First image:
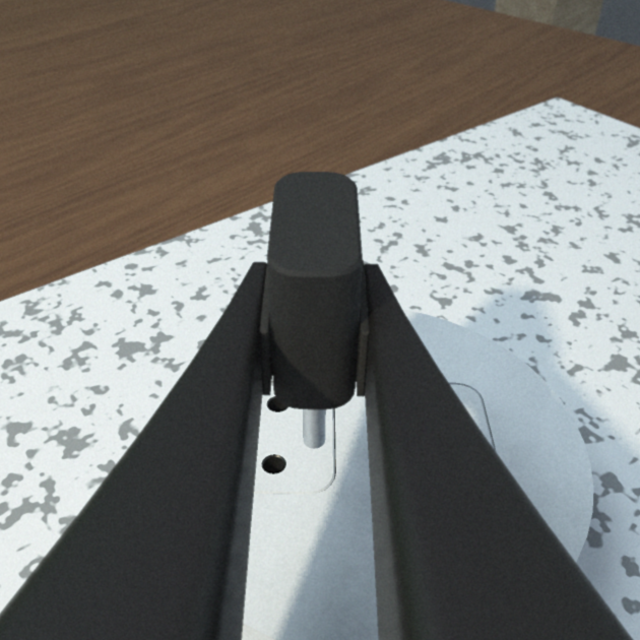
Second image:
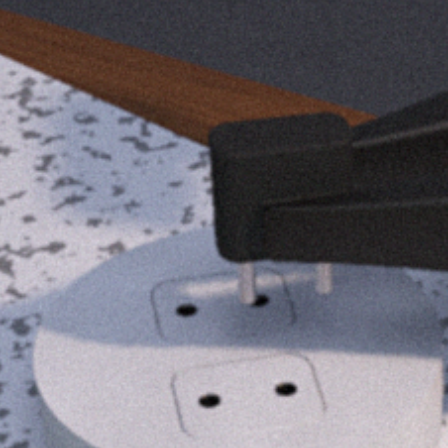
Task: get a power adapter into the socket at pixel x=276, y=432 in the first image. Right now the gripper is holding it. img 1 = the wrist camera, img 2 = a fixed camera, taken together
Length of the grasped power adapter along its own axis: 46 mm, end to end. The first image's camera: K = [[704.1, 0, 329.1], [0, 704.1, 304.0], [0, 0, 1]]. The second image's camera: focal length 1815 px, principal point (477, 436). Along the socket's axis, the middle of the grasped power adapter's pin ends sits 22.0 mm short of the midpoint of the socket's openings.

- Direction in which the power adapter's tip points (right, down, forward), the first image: [-0.02, 0.78, 0.62]
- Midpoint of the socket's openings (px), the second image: (248, 395)

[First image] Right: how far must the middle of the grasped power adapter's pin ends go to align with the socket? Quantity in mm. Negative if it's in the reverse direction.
-8.6

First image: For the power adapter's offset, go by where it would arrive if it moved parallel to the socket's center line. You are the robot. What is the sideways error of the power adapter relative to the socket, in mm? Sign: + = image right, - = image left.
+8.6 mm

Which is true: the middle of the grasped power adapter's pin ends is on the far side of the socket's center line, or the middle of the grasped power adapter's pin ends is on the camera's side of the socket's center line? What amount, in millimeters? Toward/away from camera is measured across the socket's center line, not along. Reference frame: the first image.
Camera's side, 12.6 mm

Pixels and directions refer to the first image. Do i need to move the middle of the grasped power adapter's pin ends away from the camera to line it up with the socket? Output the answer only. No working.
Yes

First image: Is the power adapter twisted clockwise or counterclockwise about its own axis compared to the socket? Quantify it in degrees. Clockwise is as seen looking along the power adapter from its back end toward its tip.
0.0 degrees
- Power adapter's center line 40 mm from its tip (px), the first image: (315, 245)
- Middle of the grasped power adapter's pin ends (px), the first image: (314, 406)
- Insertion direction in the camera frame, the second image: [-0.03, 0.76, 0.65]
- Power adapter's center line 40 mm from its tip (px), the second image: (281, 154)
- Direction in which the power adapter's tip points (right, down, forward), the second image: [-0.04, 0.75, 0.66]
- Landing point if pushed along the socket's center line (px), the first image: (313, 473)

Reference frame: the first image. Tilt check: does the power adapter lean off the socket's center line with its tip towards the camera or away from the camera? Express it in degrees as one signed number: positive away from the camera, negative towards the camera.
0.6

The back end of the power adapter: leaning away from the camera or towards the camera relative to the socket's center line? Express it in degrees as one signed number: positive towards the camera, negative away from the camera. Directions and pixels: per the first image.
0.6
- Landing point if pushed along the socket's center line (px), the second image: (289, 365)
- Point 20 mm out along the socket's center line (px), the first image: (273, 372)

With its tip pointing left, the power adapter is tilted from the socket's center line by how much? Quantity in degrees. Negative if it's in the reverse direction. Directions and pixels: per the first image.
-0.4
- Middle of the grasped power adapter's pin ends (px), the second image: (286, 294)

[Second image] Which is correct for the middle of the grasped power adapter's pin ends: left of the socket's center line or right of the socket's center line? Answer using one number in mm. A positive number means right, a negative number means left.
10.8

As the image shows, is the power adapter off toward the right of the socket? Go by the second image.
Yes
